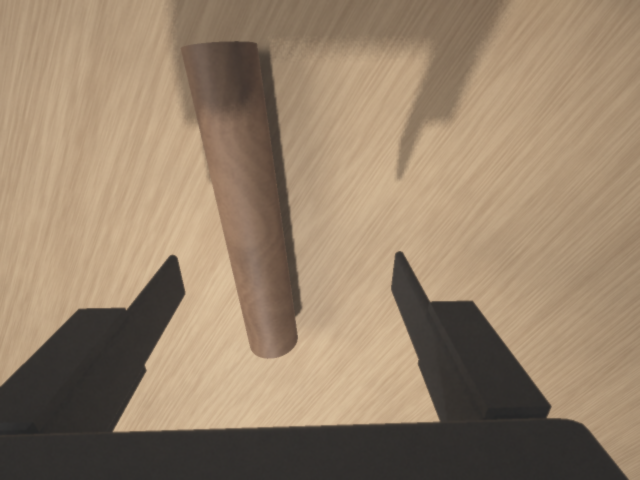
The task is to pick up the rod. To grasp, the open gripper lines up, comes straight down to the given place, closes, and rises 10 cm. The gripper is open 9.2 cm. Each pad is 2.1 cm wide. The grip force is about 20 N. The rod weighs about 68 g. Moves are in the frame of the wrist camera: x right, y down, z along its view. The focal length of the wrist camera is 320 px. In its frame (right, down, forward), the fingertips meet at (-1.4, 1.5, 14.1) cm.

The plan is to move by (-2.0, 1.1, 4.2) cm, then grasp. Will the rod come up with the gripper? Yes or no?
Yes

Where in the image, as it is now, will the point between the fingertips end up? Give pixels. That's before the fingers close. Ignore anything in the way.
(259, 284)

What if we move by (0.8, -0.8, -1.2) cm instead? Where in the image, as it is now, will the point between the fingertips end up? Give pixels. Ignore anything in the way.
(305, 256)

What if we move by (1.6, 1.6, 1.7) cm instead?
(324, 301)

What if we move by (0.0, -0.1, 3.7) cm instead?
(294, 264)

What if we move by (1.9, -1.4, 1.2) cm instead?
(329, 241)

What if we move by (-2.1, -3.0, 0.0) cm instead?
(241, 205)

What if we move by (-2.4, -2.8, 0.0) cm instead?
(234, 210)

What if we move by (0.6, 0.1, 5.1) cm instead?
(307, 265)

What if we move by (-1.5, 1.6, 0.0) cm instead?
(255, 308)
